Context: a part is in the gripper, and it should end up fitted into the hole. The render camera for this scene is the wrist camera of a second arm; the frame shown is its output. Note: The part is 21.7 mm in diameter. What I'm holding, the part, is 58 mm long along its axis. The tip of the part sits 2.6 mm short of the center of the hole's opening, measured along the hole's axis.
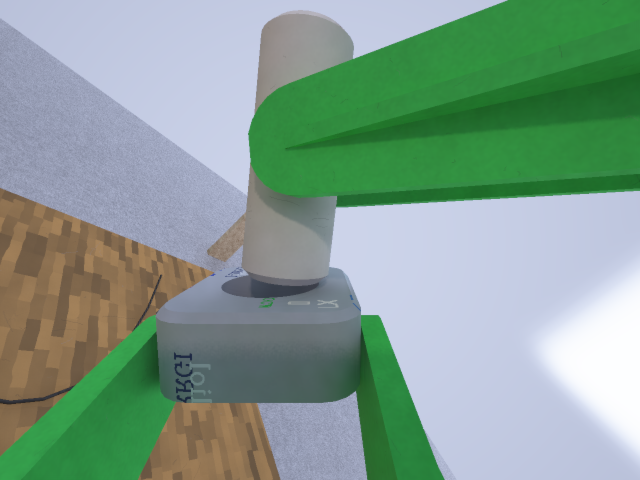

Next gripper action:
Tilt the part's back end 6° to the left, pivoting on its tip. Shift the part 4 mm to the left and 4 mm further from the camera. Then slide it straight in.
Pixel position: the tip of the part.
(285, 276)
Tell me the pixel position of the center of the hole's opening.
(271, 283)
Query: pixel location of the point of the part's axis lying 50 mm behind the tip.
(305, 70)
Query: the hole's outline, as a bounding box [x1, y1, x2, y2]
[221, 272, 318, 297]
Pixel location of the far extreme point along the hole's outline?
(272, 272)
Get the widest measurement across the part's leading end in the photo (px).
70 px
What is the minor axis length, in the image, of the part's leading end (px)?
16 px
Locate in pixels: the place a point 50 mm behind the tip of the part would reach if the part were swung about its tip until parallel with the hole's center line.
(282, 67)
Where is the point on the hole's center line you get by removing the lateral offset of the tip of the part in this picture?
(271, 273)
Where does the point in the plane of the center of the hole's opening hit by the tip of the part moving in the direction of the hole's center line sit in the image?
(285, 286)
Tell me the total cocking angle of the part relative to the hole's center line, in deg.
6°
